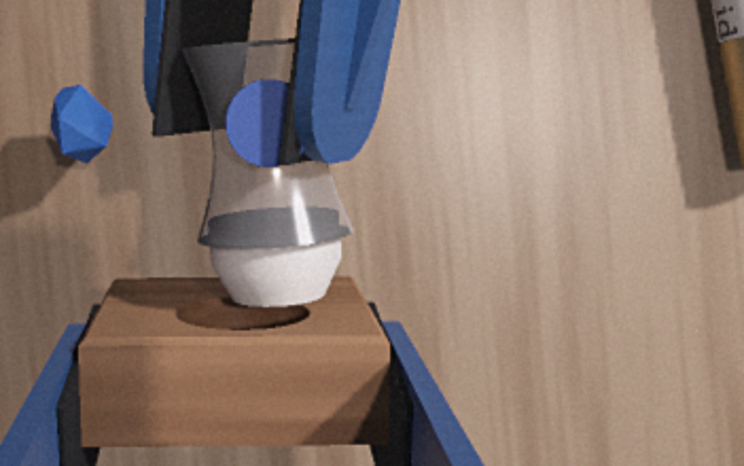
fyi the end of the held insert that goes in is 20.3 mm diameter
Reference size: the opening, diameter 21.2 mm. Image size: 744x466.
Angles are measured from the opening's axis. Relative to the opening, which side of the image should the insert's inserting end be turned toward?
Left

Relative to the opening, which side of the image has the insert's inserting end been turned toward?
Right

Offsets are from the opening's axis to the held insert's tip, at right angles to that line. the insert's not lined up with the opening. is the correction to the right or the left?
to the left

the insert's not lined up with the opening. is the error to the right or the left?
to the right

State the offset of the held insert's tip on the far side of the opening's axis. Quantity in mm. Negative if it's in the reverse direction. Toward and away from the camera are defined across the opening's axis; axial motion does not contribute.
1.0

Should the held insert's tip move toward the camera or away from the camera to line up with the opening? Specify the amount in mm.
toward, 1.0 mm

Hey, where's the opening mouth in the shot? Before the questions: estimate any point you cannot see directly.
(242, 312)

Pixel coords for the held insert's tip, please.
(278, 296)

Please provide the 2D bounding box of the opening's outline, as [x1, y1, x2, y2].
[174, 296, 310, 329]

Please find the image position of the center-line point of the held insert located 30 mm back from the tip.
(265, 103)

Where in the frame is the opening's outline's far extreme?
(243, 296)

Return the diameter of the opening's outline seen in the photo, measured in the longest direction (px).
136 px

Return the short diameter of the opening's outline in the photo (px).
33 px

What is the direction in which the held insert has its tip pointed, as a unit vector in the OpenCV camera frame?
[0.07, 0.99, 0.13]

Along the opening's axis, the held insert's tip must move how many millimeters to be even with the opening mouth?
2.3 mm

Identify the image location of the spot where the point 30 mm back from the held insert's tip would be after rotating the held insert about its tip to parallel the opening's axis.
(278, 103)

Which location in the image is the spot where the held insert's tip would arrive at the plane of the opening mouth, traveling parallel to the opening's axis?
(278, 310)

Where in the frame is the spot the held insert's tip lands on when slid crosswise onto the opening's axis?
(241, 297)
